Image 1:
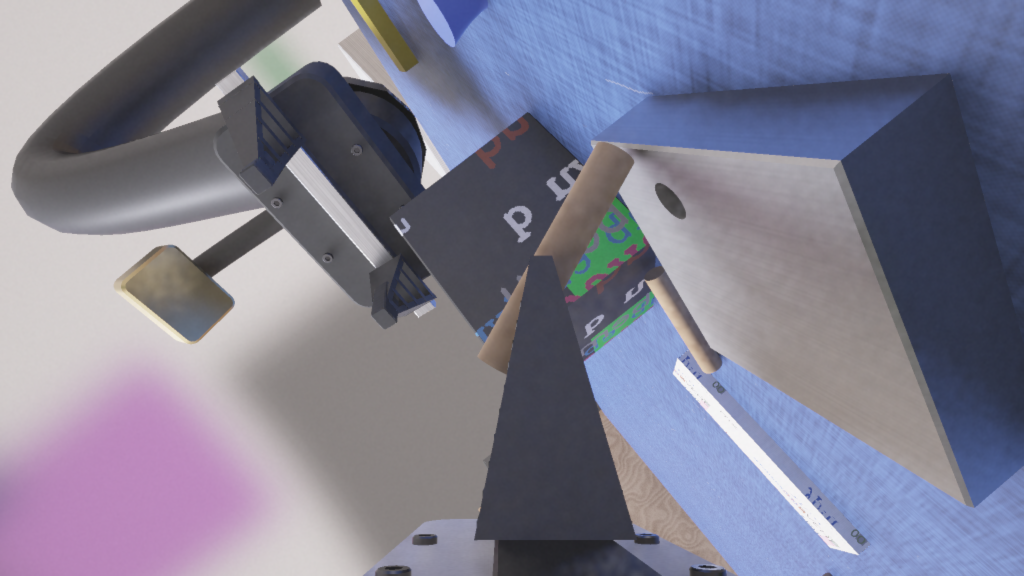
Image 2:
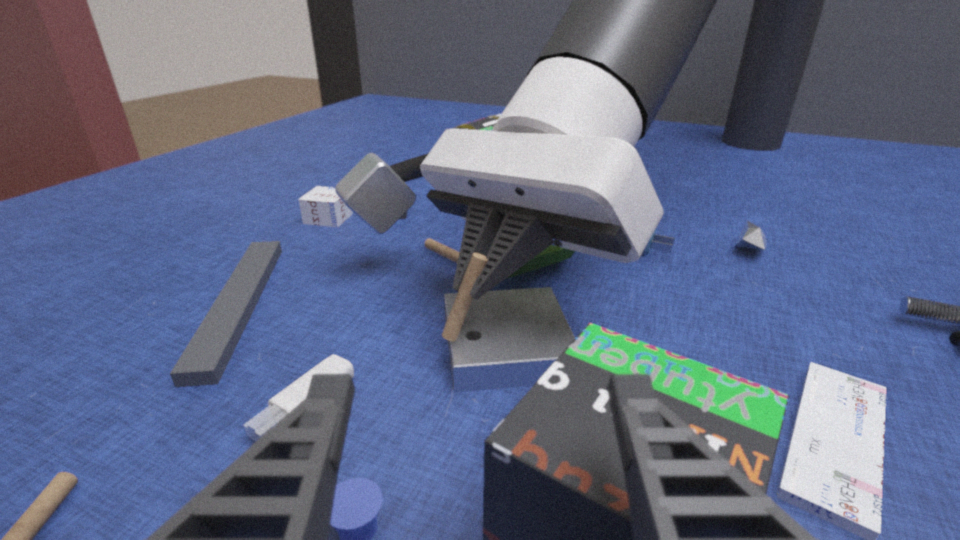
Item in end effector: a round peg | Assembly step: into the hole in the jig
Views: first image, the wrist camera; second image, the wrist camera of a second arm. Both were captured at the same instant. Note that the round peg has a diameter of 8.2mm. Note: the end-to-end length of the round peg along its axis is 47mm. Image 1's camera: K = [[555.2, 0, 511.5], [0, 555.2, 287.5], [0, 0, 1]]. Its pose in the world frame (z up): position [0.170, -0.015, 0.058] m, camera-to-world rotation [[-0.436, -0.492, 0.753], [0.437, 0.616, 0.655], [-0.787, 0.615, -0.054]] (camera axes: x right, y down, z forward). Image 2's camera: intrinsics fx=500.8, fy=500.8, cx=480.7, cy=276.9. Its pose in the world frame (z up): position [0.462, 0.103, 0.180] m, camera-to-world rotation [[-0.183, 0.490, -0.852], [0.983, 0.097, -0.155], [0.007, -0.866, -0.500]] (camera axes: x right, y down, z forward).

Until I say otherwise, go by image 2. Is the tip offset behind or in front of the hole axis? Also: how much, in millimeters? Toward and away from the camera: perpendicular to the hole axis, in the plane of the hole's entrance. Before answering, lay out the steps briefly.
Image 2: tip at (449, 336), hole at (473, 335)
Image 1: tip at (615, 153), hole at (670, 201)
Let g be the gap along the axis, d the offset away from image 2's camera, and s the offset to the right in image 2
s ≈ -13.0 mm
In image 2 it looks -0.6 mm out along the axis: 0.8 g + 0.6 d + 0.02 s = -0.6
In image 1 it looks 2.3 mm out along the axis: 0.93 g - 0.3 d + 0.18 s = 2.3
Solving: g = 3.4 mm, d = -5.0 mm
Answer: In front, 5.0 mm
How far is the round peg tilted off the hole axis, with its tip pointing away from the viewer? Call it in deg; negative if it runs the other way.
-10
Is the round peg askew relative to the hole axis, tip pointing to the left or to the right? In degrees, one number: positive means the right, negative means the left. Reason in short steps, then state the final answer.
Tip at (449, 336)
30 mm back along its center line: (468, 287)
If it were straight, that would be at (447, 288)
The difference has a component of 21.1 px to the right
At about 1.99 px/mm, that's 21.1 / 1.99 = 10.6 mm
Its rear end leans asin(10.6 / 30) = 21° that way, so its tip points to the left
Answer: -21
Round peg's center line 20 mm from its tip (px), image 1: (565, 243)
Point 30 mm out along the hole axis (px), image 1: (550, 295)
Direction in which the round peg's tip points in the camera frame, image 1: [0.49, -0.87, 0.02]
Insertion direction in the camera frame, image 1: [0.79, -0.61, 0.05]
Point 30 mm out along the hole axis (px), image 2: (473, 288)
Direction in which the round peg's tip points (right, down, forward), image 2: [-0.35, 0.88, 0.31]
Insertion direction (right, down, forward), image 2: [-0.01, 0.87, 0.50]
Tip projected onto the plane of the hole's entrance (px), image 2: (449, 342)
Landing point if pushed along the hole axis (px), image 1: (628, 143)
